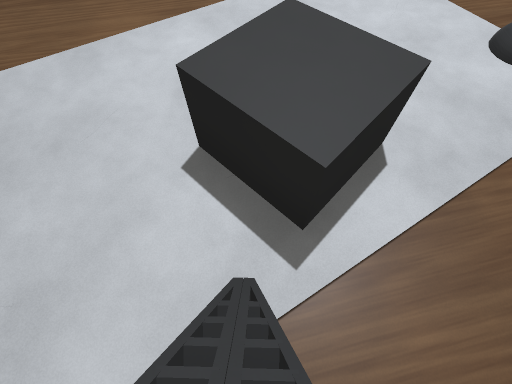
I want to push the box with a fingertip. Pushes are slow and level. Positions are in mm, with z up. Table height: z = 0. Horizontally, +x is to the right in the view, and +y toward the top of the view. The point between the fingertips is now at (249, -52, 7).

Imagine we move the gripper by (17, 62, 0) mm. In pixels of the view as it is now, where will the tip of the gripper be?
(275, 171)

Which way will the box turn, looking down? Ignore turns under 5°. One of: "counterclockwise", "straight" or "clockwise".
straight
